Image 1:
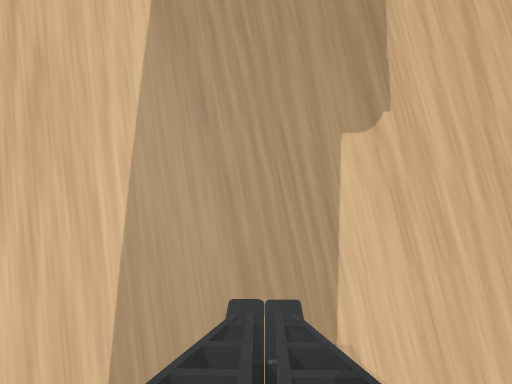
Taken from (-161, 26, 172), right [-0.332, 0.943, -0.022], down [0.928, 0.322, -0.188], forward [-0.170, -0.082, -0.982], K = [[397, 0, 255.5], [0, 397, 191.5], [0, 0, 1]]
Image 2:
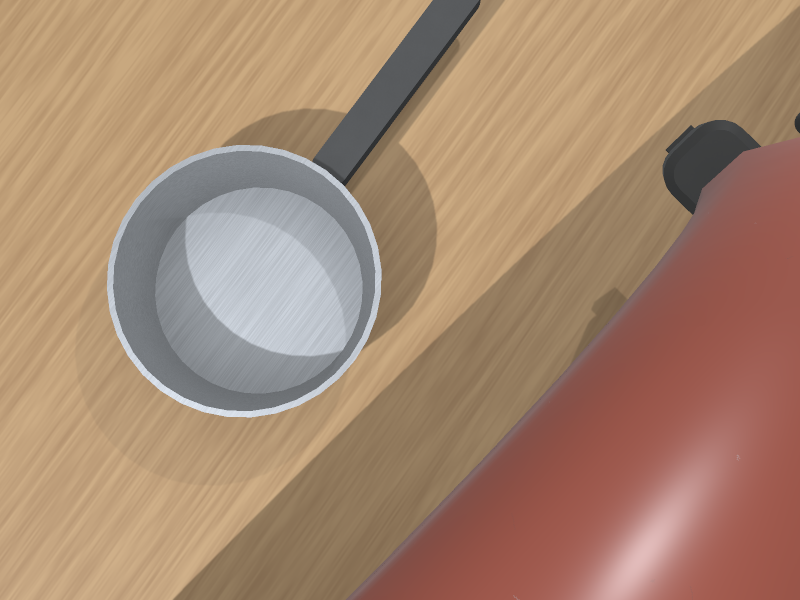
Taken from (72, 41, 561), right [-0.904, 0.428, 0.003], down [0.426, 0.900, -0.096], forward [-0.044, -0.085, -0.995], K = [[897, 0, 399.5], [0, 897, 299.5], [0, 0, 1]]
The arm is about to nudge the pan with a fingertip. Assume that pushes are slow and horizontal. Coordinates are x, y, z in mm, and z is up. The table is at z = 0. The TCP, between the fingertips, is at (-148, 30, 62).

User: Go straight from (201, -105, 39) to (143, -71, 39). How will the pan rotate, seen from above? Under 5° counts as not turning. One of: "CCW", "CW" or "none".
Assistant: none

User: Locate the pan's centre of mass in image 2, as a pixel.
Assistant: (263, 273)
